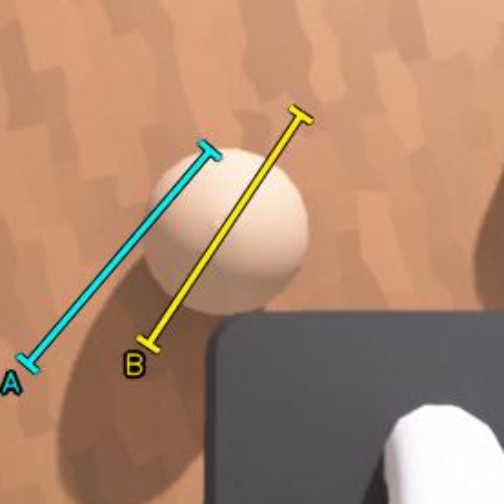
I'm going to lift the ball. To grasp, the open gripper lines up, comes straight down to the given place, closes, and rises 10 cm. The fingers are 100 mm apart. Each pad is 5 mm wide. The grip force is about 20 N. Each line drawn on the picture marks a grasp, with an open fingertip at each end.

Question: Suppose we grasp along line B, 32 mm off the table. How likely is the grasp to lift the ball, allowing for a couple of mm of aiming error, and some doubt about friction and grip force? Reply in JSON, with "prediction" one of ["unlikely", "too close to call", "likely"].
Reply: {"prediction": "likely"}
